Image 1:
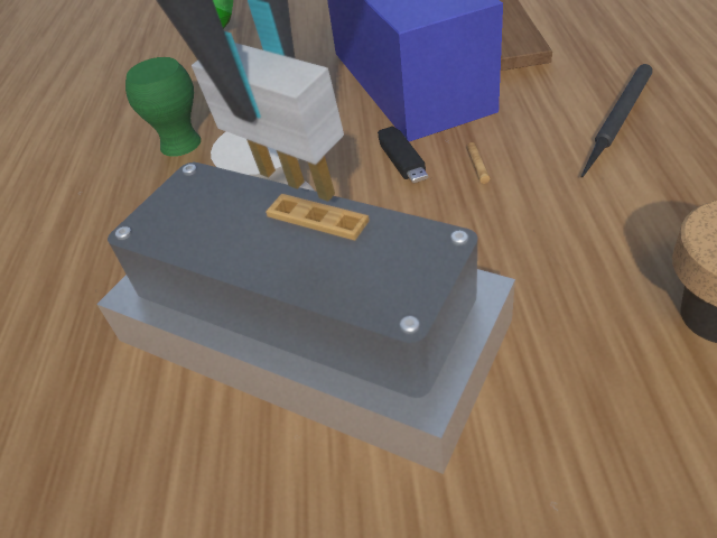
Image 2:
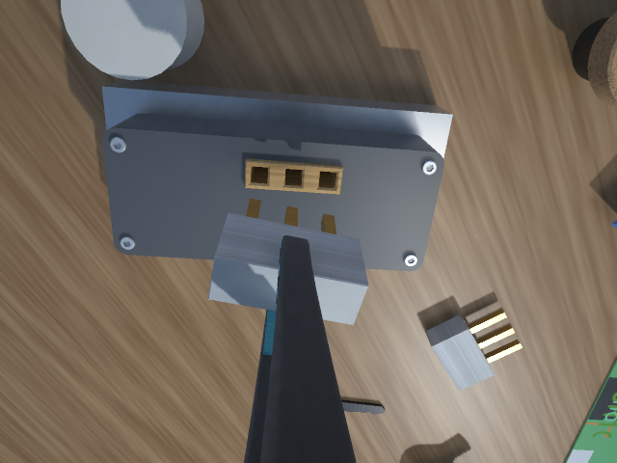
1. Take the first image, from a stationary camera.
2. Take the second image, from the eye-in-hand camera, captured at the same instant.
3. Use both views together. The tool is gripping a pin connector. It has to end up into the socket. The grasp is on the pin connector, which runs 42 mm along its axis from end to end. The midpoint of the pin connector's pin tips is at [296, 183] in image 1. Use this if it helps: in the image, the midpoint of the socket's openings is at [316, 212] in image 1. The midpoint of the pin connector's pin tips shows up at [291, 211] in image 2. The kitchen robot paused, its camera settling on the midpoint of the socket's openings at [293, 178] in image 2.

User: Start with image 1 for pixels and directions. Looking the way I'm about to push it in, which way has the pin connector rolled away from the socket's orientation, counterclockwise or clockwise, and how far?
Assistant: Clockwise, 9°.

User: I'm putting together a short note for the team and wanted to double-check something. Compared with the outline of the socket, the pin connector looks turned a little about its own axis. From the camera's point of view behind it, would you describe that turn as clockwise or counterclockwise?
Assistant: Clockwise

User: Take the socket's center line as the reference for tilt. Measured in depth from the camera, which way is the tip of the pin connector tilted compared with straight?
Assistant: Away from the camera

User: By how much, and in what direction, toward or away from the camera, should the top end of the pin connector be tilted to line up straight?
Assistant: 4° away from the camera

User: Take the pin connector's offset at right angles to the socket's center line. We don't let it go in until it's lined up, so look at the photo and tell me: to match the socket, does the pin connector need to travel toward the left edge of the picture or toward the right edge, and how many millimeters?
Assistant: Toward the right edge, 4.0 mm

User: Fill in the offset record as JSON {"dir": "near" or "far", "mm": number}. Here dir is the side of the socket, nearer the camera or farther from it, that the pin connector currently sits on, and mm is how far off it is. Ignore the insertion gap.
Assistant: {"dir": "near", "mm": 4.5}

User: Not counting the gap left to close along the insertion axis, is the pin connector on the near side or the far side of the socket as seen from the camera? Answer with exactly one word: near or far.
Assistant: near
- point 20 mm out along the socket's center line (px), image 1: [305, 163]
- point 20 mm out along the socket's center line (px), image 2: [293, 198]
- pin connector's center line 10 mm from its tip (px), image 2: [290, 227]
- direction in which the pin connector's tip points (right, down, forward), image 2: [-0.01, -0.51, 0.86]
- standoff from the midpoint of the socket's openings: 16.5 mm
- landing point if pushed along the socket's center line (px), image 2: [291, 194]
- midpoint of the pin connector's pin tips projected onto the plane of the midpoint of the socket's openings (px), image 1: [306, 223]

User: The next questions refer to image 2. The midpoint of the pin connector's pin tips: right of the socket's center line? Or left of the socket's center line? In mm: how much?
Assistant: 0.6 mm left

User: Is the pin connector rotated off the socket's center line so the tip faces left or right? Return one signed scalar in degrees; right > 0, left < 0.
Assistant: 1

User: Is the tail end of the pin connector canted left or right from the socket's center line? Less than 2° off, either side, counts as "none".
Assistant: none
